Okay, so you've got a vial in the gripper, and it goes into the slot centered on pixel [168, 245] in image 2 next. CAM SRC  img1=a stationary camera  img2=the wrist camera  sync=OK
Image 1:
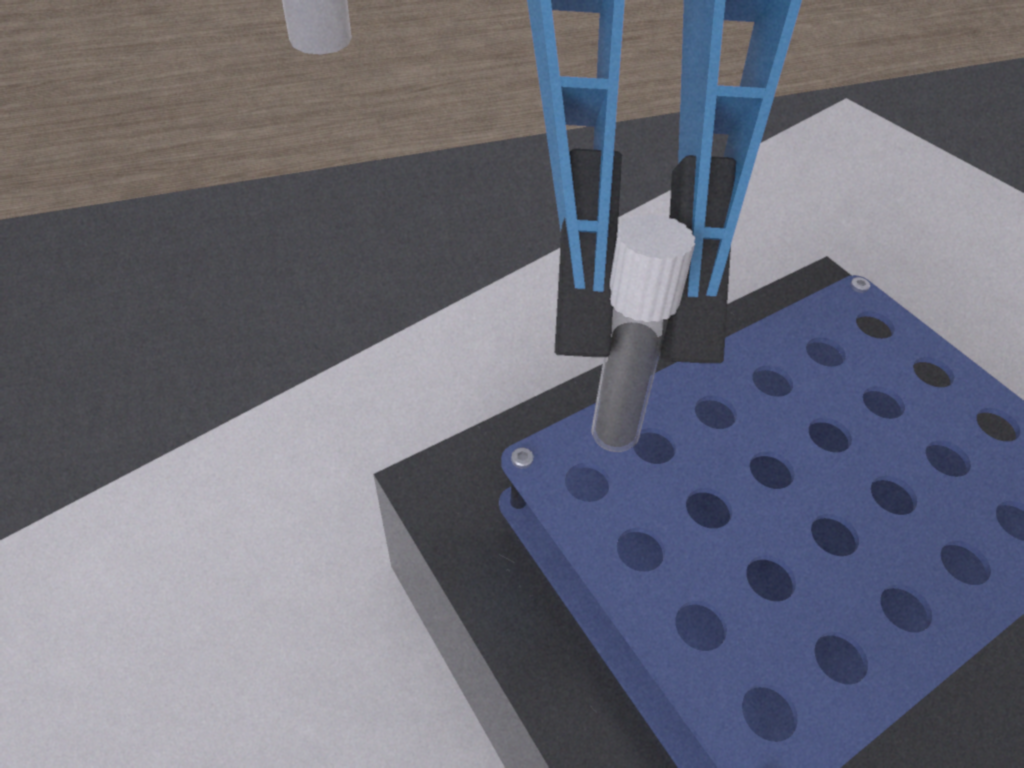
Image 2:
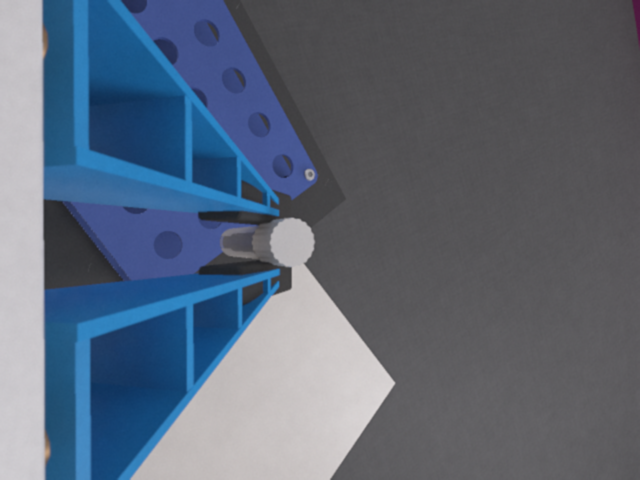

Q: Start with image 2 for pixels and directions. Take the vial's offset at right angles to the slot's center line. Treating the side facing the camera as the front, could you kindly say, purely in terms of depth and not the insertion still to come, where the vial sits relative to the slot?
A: Behind it
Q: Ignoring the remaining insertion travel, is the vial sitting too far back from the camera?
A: Yes.
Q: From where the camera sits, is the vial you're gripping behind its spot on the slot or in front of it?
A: Behind
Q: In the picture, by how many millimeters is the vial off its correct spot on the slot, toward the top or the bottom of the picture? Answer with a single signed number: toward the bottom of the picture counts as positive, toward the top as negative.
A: -1 mm
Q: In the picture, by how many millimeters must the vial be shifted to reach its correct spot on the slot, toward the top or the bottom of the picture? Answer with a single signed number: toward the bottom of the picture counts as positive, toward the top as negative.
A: +1 mm
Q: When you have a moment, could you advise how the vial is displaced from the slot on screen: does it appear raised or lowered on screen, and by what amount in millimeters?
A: Raised, 1 mm
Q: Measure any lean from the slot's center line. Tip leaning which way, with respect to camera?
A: Away from the camera.
